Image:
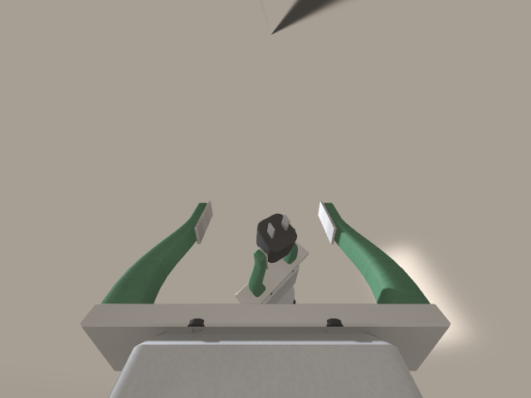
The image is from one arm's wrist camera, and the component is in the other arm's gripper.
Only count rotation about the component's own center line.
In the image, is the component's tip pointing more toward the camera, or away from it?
Toward
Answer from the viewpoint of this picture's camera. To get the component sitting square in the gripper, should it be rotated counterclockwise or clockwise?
Counterclockwise
